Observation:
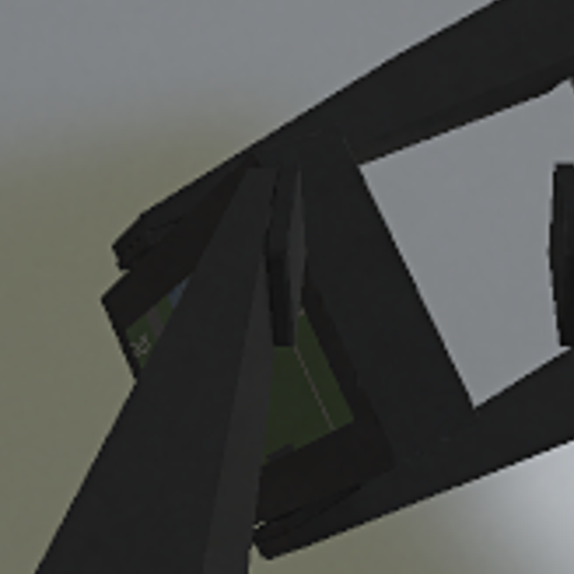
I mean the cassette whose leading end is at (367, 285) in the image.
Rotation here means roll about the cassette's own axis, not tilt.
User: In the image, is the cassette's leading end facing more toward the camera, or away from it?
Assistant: toward
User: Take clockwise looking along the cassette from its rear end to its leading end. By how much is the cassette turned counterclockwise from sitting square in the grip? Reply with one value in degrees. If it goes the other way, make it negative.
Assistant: 2.5
